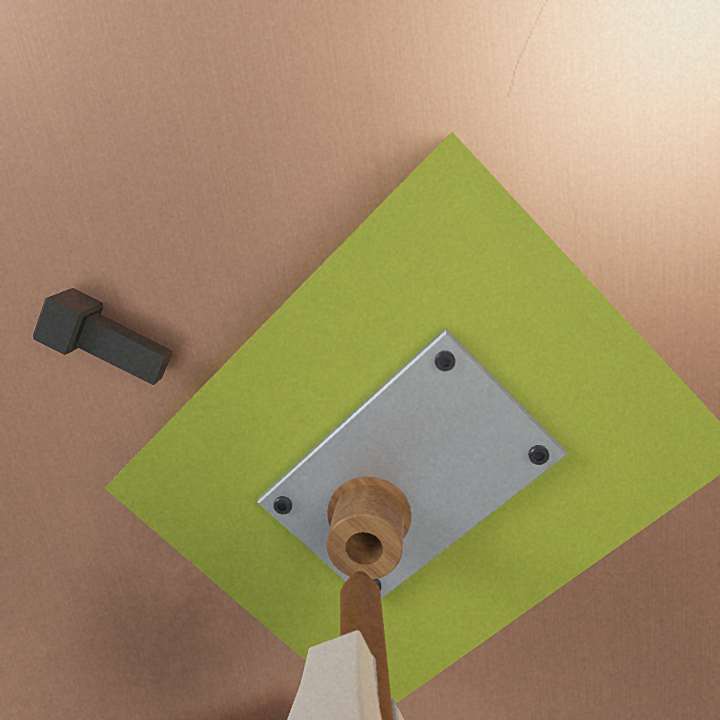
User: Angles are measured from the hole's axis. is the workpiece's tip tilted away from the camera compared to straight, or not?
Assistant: yes

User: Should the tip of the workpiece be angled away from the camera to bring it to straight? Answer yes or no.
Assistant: no

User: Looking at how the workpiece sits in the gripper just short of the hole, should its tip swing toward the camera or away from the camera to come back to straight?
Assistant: Its tip should swing 2° toward the camera.

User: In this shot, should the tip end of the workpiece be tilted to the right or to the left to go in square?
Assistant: It should be tilted to the right.

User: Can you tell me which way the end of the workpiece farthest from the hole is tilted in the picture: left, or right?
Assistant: Right
